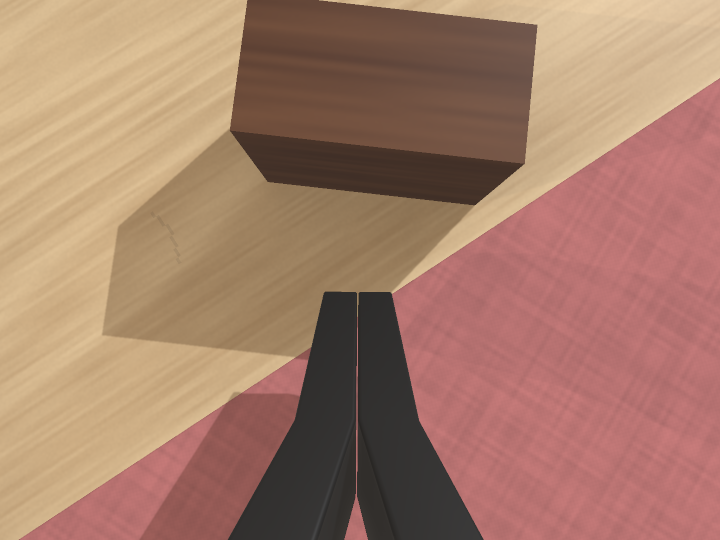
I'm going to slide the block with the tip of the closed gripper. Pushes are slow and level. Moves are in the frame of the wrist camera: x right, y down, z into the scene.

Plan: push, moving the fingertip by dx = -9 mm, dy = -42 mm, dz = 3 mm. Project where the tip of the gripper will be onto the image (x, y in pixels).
(308, 105)

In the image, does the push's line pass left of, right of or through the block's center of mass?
Left of it

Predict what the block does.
It slides, and turns clockwise by about 40° (seen from above).

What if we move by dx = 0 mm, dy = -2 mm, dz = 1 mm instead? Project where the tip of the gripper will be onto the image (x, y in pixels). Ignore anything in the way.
(357, 321)

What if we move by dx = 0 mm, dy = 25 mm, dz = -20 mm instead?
(356, 526)

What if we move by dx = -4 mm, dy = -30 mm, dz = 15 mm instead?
(338, 181)
